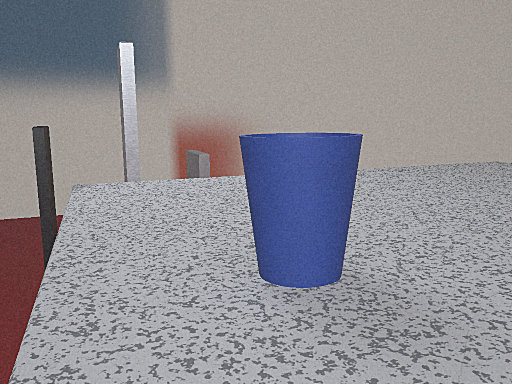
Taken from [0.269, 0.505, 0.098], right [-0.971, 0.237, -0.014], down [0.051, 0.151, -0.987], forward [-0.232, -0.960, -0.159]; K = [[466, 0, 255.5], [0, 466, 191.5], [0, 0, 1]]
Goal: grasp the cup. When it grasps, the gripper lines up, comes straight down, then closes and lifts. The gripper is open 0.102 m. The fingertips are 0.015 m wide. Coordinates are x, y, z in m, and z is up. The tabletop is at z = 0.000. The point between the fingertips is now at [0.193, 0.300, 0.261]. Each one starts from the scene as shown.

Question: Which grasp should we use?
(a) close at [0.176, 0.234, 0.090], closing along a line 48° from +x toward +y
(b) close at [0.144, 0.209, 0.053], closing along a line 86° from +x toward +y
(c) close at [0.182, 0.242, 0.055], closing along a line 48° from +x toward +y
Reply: (c)

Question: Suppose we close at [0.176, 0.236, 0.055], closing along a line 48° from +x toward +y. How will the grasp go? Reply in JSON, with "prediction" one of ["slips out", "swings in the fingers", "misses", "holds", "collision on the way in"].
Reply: {"prediction": "holds"}

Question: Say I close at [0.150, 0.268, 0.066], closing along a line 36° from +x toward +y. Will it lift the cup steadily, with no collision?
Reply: No.

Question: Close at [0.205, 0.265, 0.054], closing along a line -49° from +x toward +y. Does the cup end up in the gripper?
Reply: No.

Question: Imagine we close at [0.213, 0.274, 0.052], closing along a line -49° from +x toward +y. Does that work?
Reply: No.

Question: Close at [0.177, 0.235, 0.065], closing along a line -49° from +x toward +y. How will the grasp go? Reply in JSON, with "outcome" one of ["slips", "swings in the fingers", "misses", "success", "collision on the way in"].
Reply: {"outcome": "success"}
